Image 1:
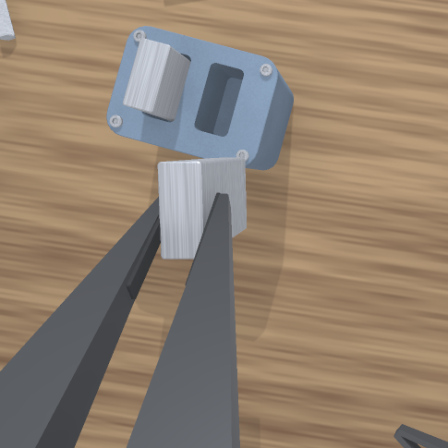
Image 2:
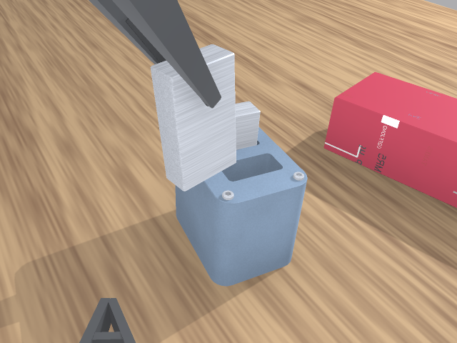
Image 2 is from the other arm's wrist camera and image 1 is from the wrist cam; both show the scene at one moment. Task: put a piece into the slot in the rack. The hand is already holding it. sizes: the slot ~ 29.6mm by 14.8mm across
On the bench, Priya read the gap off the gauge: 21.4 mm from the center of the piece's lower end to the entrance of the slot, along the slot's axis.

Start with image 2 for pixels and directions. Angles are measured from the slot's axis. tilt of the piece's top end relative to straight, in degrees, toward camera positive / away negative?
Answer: +2°

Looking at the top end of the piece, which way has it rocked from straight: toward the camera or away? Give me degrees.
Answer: Toward the camera, 2°
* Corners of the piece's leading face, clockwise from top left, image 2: [165, 178], [217, 150], [237, 162], [184, 192]

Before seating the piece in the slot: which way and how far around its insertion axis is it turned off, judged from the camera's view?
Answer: counterclockwise 16°

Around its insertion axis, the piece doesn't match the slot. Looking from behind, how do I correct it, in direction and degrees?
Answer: Clockwise by 16°
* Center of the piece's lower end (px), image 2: [202, 170]

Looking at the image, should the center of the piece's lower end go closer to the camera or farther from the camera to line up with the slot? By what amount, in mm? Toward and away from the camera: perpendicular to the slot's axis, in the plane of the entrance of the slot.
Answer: Farther, 34.5 mm

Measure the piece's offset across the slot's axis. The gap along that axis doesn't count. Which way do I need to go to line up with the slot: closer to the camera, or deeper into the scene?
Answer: Deeper into the scene.
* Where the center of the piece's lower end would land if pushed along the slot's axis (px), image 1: [243, 192]
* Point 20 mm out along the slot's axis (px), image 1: [203, 90]
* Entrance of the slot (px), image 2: [250, 166]
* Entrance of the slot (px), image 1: [219, 99]
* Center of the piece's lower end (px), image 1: [230, 193]
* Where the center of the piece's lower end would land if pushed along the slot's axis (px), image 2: [201, 210]
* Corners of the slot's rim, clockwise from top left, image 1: [211, 61], [245, 70], [226, 137], [192, 128]
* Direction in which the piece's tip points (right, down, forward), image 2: [0.03, 0.79, 0.61]

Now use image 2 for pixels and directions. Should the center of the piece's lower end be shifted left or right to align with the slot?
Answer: Right

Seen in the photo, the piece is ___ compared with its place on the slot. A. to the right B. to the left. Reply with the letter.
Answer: B
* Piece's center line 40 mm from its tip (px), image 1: [189, 207]

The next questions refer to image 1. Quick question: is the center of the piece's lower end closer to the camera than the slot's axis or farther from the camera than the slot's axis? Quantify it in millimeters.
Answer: Closer, 21.4 mm
